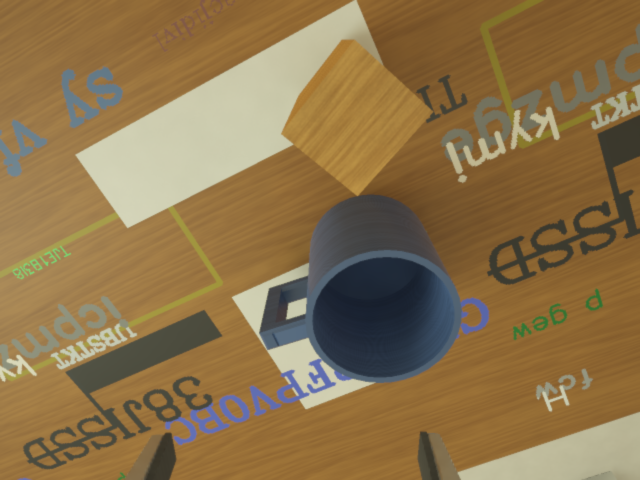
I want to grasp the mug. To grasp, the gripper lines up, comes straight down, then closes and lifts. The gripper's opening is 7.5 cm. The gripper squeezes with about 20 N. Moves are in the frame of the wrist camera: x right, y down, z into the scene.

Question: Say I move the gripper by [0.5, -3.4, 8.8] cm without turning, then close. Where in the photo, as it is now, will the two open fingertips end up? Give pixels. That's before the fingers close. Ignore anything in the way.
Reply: [239, 299] and [390, 298]

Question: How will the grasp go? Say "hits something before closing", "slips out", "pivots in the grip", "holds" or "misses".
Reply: holds

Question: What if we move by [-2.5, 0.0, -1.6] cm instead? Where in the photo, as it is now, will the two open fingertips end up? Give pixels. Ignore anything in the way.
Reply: [63, 471] and [337, 470]
